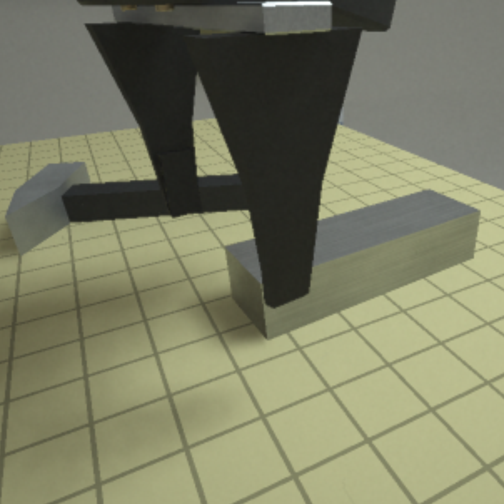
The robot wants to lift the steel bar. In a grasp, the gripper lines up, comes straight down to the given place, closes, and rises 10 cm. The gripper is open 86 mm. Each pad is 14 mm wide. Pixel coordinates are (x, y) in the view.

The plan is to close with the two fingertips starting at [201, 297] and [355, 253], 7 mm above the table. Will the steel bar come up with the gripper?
No.
